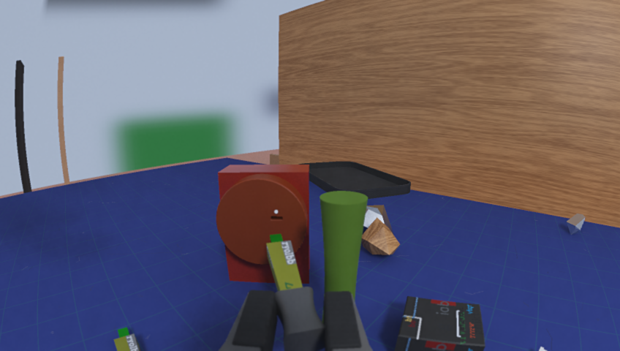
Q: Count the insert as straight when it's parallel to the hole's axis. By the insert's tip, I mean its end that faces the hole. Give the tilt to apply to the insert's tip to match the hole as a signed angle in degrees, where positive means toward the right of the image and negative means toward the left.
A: +18°
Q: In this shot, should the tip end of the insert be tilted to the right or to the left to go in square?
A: It should be tilted to the right.
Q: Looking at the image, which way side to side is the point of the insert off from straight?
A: Left
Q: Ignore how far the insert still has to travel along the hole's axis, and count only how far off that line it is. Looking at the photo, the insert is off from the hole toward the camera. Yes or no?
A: No
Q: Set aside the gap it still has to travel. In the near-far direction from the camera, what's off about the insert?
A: It's too far from the camera.
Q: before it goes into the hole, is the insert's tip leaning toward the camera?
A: yes
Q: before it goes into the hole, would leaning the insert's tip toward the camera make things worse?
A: yes
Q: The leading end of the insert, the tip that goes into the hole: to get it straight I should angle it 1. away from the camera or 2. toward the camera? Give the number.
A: 1
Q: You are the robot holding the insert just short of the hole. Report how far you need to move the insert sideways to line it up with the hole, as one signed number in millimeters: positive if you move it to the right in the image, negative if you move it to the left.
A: -2 mm
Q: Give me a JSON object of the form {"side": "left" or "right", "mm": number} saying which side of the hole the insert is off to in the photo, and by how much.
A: {"side": "right", "mm": 2}
